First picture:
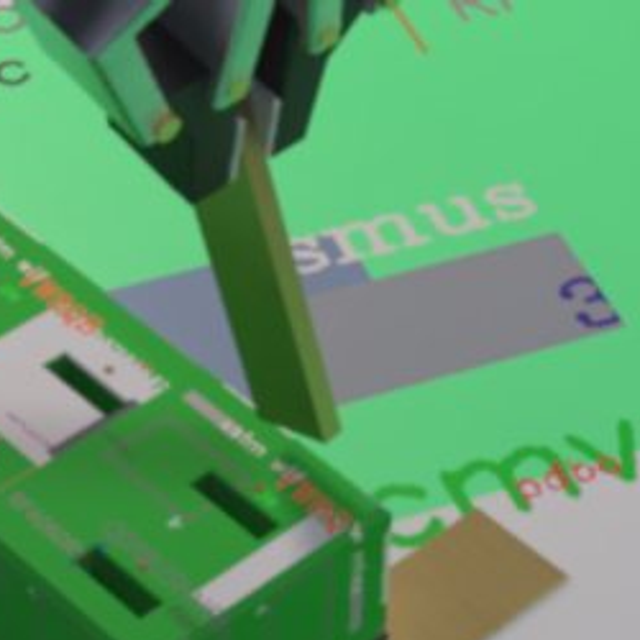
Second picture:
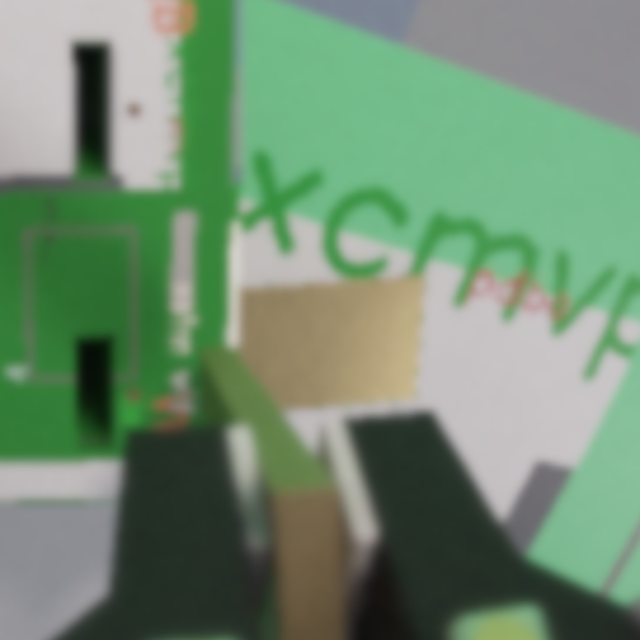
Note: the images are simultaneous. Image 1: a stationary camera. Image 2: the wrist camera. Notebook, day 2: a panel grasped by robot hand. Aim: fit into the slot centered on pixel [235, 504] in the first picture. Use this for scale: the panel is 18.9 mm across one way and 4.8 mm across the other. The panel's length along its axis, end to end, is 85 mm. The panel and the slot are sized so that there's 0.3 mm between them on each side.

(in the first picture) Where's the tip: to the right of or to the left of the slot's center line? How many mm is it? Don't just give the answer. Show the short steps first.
Tip at [300, 425], slot at [235, 504]
Gap along the axis ≈ 8.4 mm
Pushed straight in, it lands at [299, 456]
Its miss has a component of 65.1 px right
Scale that way ≈ 5.13 px/mm
Offset = 65.1 / 5.13 = 12.7 mm
=> Right, 12.7 mm
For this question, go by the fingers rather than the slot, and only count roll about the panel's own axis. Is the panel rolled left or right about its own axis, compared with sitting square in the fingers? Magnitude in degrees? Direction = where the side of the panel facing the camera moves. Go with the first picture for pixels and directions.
Right, 4 deg
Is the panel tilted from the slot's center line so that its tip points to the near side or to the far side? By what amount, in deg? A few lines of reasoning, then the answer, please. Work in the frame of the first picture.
If it were straight, the panel would be seen about 46° from end-on
It's seen about 57° from end-on
Its tail end leans 57 - 46 = 11° to the far side, so its tip points to the near side
=> Near side, 11 deg
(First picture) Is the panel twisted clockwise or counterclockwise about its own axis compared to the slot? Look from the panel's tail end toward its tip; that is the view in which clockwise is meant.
Counterclockwise
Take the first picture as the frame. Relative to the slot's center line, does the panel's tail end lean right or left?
Left
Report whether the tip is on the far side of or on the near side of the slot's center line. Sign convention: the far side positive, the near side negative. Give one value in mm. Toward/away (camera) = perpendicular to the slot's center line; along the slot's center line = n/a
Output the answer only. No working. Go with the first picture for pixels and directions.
13.0
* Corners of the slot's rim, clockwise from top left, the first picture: [191, 484], [212, 470], [279, 525], [258, 539]
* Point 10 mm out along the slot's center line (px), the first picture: [234, 467]
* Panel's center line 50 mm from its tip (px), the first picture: [233, 199]
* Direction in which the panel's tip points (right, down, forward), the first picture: [0.23, 0.71, 0.67]
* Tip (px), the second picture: [219, 408]
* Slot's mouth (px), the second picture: [94, 396]
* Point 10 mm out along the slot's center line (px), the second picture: [97, 425]
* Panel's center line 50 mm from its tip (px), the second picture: [258, 493]
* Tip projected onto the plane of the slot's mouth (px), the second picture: [211, 384]
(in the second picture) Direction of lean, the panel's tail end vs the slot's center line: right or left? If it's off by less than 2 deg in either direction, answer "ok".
ok
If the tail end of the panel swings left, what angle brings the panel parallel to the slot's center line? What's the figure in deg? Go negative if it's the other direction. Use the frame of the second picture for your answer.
-1
